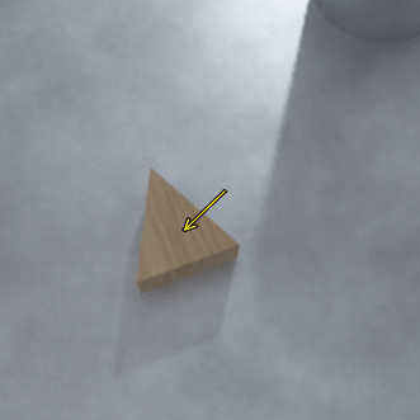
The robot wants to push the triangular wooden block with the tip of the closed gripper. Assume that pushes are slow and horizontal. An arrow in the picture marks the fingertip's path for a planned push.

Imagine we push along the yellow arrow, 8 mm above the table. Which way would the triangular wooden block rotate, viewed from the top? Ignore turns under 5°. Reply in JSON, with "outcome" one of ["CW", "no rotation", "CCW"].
{"outcome": "no rotation"}
